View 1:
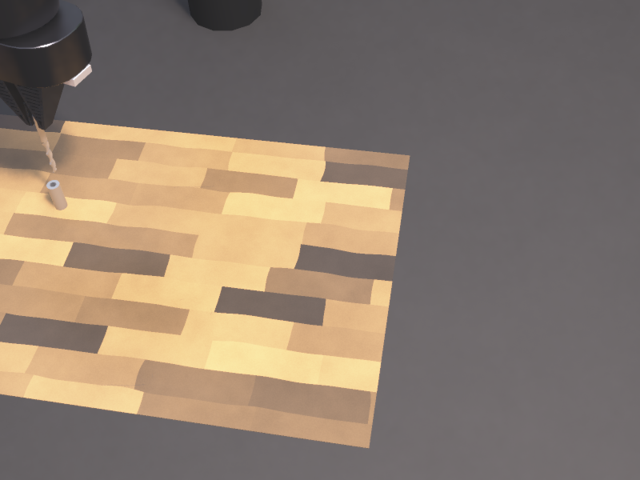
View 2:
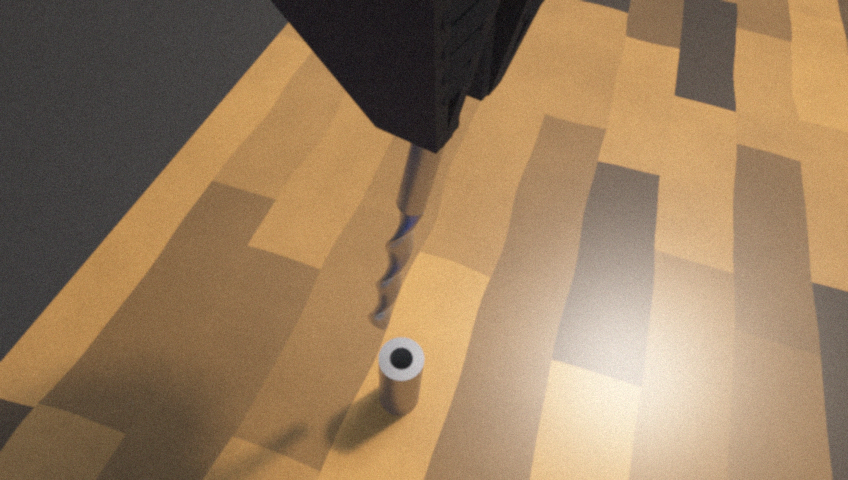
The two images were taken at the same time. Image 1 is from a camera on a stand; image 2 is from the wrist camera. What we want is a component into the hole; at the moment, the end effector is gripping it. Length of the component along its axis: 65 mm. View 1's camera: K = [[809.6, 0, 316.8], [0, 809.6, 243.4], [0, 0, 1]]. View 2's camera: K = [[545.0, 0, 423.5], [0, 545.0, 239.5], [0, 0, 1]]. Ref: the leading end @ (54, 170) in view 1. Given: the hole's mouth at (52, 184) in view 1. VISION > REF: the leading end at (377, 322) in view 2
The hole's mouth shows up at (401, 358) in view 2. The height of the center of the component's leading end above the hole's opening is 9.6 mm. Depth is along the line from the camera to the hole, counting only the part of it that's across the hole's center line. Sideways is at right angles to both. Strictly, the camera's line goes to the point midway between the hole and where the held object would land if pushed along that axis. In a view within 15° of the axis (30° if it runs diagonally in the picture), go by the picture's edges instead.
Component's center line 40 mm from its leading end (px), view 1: (43, 137)
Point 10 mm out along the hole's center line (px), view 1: (49, 175)
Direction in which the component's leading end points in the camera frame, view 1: [-0.07, 0.52, 0.85]
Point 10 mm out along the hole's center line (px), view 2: (402, 338)
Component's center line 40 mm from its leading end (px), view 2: (415, 188)
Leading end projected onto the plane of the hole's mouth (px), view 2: (377, 342)
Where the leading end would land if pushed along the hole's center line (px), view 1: (58, 179)

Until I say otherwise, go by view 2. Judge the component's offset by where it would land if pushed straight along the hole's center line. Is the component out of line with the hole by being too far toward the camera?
No

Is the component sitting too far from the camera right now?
Yes

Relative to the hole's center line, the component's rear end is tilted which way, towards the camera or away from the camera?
Away

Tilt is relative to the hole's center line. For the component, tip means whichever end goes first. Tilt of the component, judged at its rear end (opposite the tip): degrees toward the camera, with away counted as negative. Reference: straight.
-4°

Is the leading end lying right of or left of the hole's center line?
Left

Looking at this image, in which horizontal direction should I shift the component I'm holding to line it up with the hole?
To the right.

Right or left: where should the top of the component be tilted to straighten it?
left

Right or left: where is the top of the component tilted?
right
